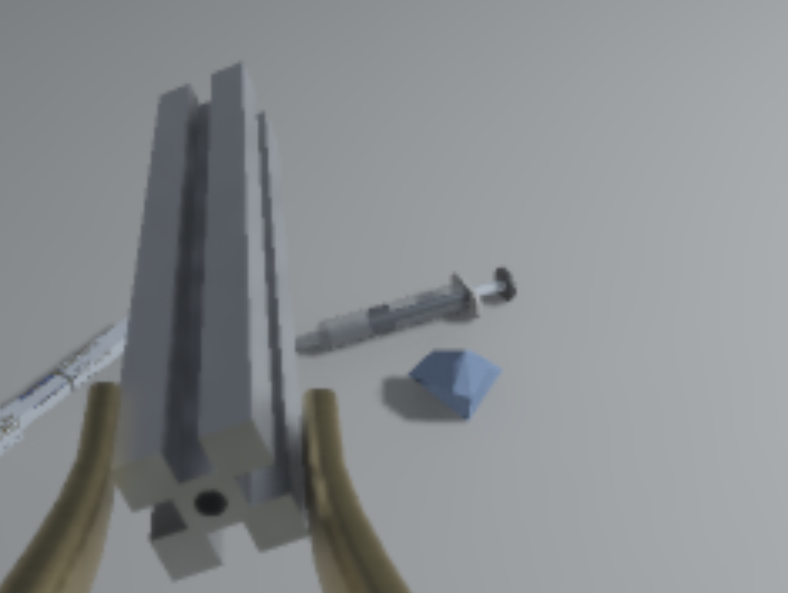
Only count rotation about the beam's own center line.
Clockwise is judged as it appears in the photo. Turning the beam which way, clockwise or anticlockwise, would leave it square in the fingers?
Clockwise
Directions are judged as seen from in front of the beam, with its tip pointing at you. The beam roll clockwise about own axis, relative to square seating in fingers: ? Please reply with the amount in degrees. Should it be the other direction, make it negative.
25.1
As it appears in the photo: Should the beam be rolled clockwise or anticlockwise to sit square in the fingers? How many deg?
Clockwise, 25.1°
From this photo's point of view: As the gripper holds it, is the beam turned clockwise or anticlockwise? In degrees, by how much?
Anticlockwise, 25.1°
